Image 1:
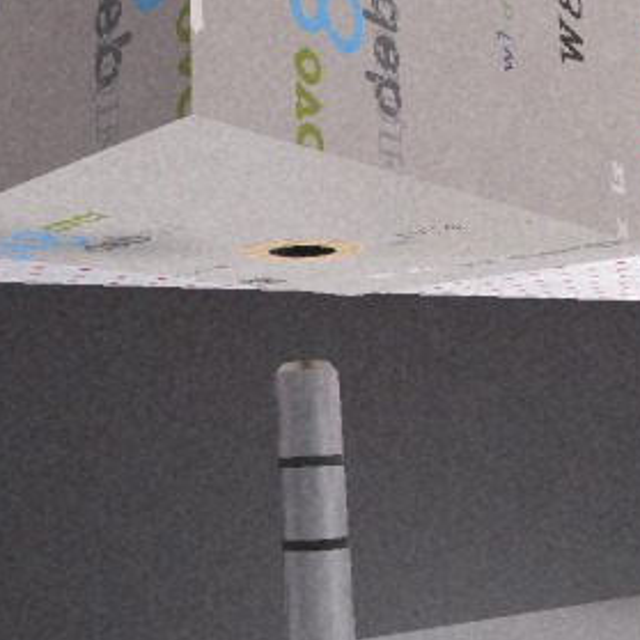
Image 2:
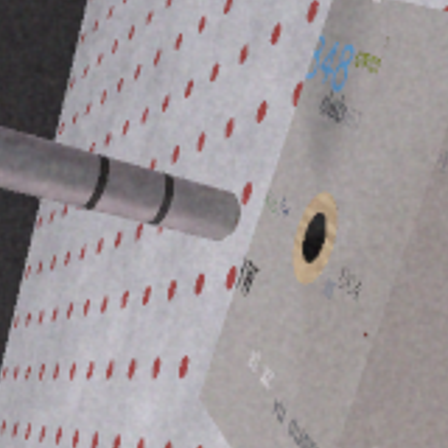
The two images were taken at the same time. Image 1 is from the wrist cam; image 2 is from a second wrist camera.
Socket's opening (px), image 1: [302, 251]
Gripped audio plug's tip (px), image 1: [305, 363]
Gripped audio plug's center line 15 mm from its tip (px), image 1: [314, 520]
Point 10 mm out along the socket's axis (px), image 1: [305, 351]
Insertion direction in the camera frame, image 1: [-0.03, -0.99, 0.11]
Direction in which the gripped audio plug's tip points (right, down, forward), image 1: [-0.06, -0.98, 0.20]
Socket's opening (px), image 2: [314, 237]
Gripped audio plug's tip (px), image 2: [231, 218]
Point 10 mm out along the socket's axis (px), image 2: [241, 220]
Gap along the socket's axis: 11 mm
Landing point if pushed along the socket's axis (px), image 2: [314, 237]
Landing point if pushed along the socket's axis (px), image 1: [302, 251]

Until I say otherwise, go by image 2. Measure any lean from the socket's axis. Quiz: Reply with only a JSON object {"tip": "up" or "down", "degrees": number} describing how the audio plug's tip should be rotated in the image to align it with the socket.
{"tip": "up", "degrees": 2}

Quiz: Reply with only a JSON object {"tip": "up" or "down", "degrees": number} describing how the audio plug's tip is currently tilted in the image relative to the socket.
{"tip": "down", "degrees": 2}

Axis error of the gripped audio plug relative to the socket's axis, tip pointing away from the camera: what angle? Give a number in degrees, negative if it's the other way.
5

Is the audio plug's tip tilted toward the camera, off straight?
No.

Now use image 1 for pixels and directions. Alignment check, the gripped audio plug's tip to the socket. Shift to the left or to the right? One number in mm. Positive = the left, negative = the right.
0
